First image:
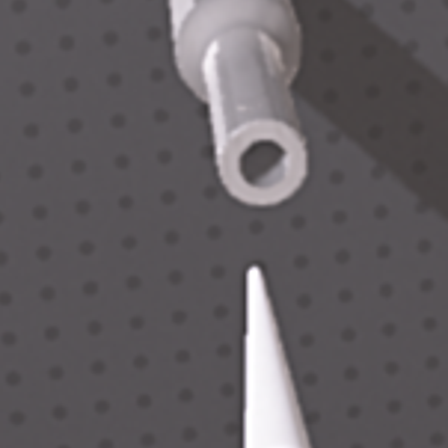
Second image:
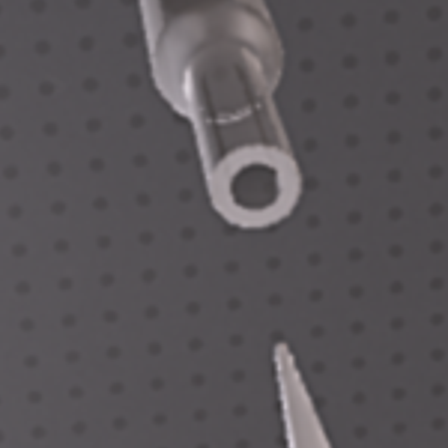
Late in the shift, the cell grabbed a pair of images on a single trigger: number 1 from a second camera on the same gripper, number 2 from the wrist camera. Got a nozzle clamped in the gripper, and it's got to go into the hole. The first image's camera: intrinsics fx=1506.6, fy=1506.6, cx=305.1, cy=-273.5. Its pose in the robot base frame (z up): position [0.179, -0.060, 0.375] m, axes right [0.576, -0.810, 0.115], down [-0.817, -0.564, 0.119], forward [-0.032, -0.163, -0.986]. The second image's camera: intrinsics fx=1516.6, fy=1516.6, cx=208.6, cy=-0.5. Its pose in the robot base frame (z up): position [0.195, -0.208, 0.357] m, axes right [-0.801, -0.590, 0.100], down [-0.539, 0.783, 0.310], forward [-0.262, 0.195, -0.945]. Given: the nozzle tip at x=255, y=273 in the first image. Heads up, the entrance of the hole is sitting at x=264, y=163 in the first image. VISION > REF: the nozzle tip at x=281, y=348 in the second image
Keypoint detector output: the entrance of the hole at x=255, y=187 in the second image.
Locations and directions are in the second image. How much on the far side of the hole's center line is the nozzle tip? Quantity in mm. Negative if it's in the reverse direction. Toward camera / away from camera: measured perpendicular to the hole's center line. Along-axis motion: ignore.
4.3

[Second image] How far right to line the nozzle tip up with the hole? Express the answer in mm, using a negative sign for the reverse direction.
3.1
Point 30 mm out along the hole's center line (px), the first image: x=281, y=243
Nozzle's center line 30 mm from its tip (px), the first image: x=270, y=393
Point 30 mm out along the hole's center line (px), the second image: x=282, y=273
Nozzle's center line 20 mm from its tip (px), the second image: x=305, y=433
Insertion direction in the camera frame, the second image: [-0.10, -0.31, 0.95]
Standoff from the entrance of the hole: 42.6 mm
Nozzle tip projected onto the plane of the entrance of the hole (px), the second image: x=244, y=214
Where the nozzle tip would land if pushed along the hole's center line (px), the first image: x=234, y=154
